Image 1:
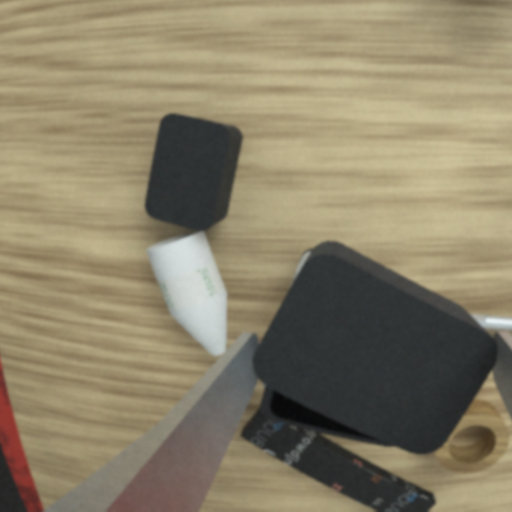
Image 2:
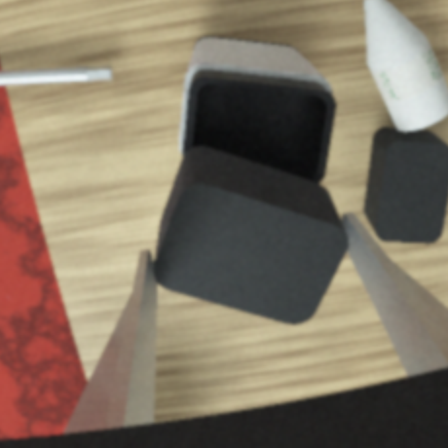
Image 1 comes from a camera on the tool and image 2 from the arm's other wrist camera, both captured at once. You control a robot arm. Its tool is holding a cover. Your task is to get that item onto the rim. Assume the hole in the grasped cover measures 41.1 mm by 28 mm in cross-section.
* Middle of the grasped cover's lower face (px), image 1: [371, 328]
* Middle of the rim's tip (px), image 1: [342, 395]
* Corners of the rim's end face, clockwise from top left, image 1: [279, 330], [431, 367], [400, 449], [257, 416]
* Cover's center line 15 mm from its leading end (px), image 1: [374, 347]
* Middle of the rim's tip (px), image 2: [258, 132]
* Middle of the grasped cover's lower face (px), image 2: [245, 213]
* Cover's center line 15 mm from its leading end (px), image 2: [248, 239]
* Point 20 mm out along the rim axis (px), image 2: [263, 152]
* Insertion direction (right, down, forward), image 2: [0.08, -0.33, 0.94]
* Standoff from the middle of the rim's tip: 4.1 mm
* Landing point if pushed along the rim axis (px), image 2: [244, 208]
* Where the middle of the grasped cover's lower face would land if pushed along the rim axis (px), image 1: [370, 322]

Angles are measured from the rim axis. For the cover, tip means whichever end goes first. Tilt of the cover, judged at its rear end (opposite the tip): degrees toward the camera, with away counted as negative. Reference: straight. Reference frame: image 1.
5°

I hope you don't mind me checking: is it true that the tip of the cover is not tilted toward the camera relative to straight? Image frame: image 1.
Yes

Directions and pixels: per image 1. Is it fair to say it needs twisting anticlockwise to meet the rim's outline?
Yes

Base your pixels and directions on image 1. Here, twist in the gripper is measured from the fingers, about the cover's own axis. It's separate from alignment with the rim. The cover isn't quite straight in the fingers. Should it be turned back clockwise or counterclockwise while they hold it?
It should be turned back counterclockwise, 29 degrees.

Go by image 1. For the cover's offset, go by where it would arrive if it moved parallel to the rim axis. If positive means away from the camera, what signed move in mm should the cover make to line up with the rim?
+20.7 mm

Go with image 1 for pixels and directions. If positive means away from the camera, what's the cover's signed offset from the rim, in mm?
-20.7 mm

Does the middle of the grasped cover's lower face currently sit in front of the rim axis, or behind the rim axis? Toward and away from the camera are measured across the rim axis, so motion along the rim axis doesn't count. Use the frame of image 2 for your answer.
Behind

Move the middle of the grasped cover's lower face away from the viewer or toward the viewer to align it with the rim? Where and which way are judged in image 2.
Toward
